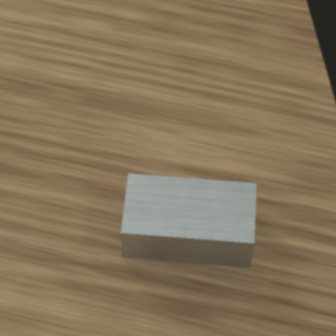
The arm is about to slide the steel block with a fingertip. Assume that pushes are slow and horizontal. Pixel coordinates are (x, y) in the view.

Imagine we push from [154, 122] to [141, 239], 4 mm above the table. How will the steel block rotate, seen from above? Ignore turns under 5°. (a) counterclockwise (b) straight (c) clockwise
a
